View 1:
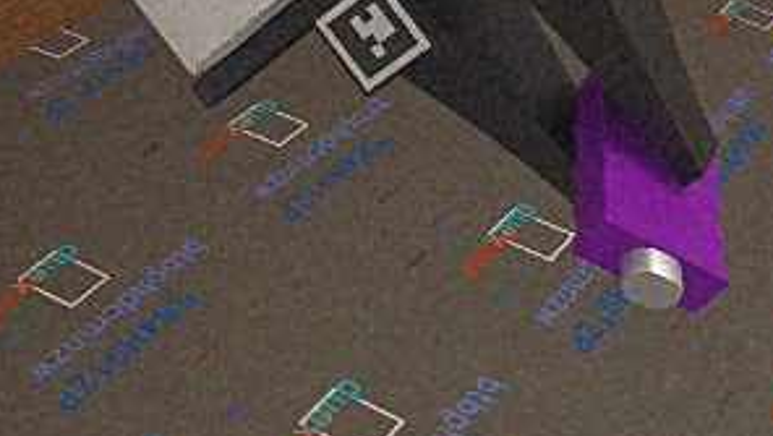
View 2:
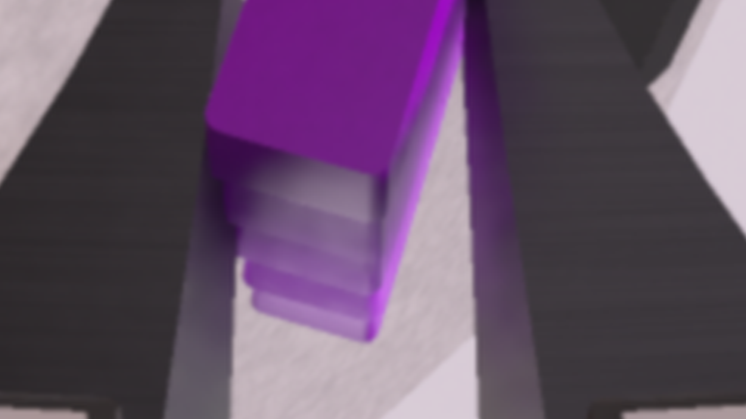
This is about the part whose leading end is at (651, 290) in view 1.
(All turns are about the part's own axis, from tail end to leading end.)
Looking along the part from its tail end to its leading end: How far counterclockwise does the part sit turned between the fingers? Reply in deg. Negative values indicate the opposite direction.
-17
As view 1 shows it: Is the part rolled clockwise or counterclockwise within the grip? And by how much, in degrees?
counterclockwise, 17°
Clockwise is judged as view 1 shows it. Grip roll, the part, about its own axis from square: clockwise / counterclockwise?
counterclockwise
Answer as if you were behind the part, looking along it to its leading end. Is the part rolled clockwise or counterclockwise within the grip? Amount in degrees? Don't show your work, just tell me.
clockwise, 17°
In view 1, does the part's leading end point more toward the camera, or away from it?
toward
